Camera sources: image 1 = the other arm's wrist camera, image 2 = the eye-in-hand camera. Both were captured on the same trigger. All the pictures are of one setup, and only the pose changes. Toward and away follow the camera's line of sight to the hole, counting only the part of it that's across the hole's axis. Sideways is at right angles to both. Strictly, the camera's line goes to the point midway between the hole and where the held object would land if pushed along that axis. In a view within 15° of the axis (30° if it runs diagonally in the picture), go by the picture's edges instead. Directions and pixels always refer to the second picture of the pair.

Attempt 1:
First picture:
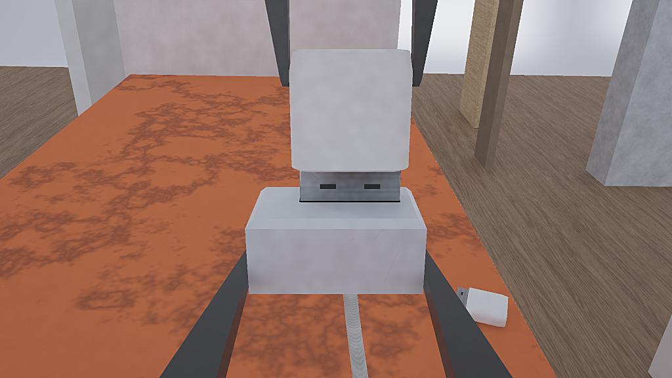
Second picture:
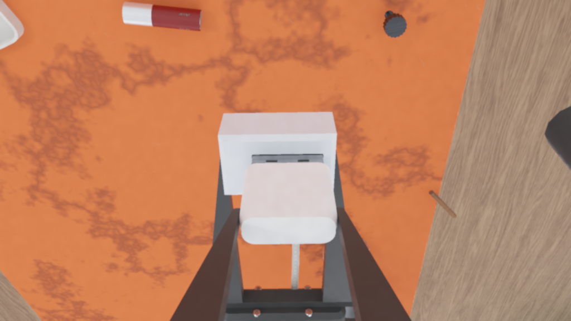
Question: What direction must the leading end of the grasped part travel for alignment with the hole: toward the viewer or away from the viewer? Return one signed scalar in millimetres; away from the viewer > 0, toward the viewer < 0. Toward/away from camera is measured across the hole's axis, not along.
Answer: 0

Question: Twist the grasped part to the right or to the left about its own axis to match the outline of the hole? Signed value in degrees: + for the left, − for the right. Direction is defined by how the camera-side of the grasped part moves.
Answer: 0.0

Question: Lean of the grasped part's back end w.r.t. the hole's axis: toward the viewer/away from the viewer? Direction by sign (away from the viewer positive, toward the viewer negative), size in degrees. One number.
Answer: 0.0

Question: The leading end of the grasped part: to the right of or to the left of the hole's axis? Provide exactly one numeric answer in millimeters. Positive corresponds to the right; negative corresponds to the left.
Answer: 0

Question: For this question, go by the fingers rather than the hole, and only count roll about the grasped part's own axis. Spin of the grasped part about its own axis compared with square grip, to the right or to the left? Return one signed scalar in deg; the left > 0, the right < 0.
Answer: 0.0

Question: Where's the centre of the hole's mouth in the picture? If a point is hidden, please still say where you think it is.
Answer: (287, 161)

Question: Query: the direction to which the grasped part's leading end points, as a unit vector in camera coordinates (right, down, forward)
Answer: [0.00, -0.54, 0.84]

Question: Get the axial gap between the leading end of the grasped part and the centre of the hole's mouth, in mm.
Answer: 0 mm

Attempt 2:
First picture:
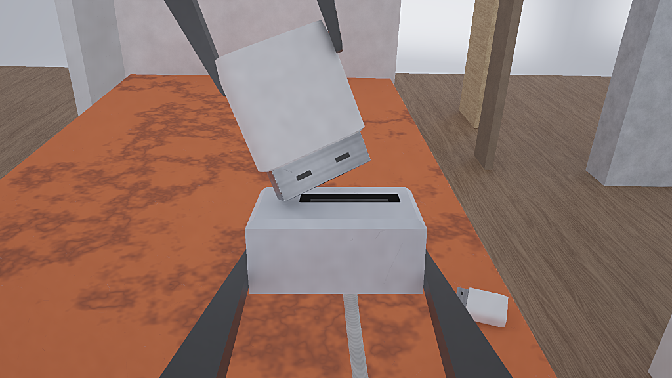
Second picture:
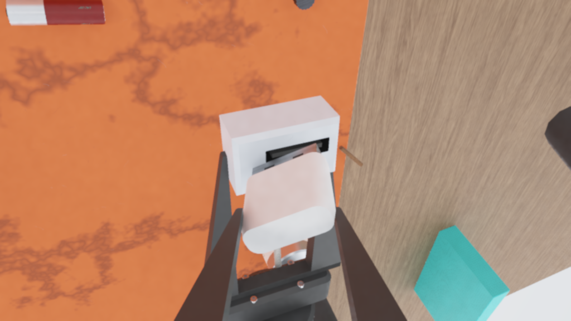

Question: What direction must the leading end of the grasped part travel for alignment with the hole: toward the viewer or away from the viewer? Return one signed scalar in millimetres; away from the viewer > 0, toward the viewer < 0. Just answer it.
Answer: 4

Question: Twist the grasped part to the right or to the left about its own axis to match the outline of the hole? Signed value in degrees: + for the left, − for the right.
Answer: -24.3

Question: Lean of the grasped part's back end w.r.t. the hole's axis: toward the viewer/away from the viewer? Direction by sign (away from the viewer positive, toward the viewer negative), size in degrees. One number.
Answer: -14.0

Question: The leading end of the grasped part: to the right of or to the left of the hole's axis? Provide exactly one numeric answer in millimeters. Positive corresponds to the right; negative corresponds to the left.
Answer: -7

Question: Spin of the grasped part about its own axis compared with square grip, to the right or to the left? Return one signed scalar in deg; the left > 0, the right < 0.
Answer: 24.3

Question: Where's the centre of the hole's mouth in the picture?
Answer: (298, 151)

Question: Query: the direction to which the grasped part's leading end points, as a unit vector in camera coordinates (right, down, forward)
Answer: [0.00, -0.54, 0.84]

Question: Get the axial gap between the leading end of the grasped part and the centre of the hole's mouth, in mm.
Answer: 6 mm

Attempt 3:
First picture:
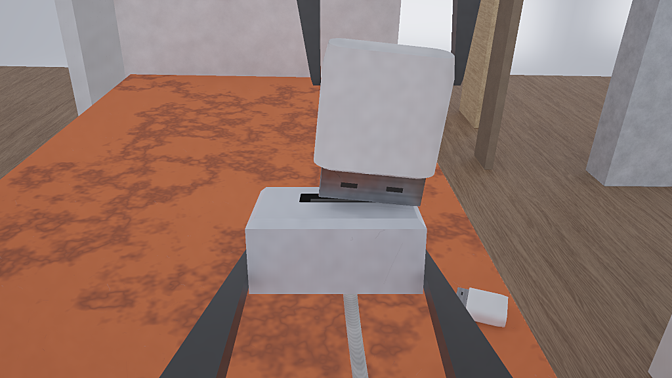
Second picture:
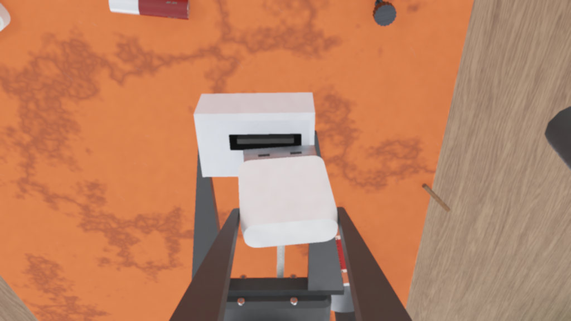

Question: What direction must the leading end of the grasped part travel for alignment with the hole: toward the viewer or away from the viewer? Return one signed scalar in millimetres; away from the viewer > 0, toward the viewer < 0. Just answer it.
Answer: -4

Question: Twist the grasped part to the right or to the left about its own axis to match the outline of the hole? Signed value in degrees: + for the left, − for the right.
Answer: 0.0

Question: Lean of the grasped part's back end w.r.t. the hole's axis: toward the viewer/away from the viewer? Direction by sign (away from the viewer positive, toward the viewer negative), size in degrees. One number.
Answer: 7.5

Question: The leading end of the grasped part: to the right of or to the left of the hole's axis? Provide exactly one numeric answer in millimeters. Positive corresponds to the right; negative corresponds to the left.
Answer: 6

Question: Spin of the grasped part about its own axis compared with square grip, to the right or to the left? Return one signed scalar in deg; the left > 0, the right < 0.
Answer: -0.4

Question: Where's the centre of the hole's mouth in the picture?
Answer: (265, 142)

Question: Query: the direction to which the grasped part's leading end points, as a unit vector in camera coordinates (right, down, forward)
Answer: [-0.11, -0.65, 0.76]

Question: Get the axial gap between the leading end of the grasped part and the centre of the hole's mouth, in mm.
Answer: 2 mm
